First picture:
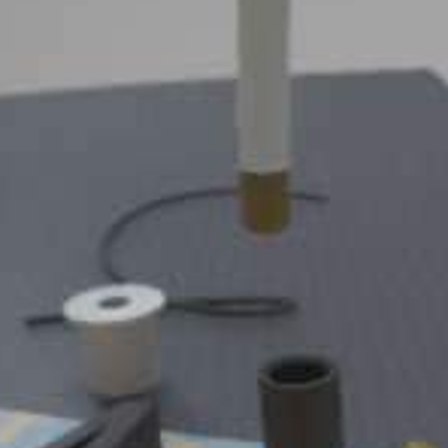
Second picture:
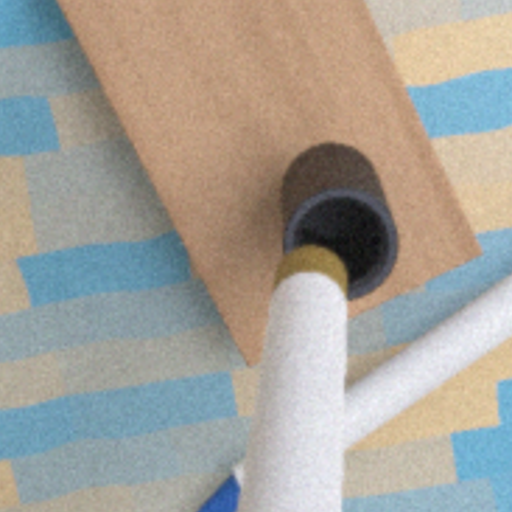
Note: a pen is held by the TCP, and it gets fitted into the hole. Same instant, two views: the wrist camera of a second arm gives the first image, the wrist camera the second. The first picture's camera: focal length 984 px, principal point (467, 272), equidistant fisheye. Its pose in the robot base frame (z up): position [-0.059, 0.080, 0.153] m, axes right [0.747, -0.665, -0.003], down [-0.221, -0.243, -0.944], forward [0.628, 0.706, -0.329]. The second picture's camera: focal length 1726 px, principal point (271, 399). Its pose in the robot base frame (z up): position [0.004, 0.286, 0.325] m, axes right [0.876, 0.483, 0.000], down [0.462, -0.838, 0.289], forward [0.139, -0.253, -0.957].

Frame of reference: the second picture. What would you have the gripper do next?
Tilt the pen's rear end 3° right and 4° toward the top of the picture, pivoting on its leading end. Shift the pen 5.3 mm right and 2.1 mm toward the bottom of the picture. Then guide it straight in.
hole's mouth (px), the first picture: (298, 369)
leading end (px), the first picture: (265, 227)
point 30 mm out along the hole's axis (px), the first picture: (288, 233)
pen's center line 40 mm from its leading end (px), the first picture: (263, 25)
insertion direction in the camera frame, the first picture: [0.00, 0.94, 0.33]
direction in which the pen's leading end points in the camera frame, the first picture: [-0.05, 0.92, 0.39]
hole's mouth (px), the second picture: (341, 245)
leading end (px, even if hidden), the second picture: (310, 279)
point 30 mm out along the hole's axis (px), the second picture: (349, 290)
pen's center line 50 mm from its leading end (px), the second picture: (298, 418)
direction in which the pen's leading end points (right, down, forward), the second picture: [0.05, -0.36, 0.93]
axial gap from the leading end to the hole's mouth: 32.6 mm
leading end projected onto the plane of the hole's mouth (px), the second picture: (306, 231)
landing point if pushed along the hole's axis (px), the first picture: (277, 378)
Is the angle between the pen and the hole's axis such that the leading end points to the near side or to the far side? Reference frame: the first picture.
far side
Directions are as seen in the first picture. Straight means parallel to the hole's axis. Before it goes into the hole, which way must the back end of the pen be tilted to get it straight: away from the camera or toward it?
The back end must be tilted 5° away from the camera.
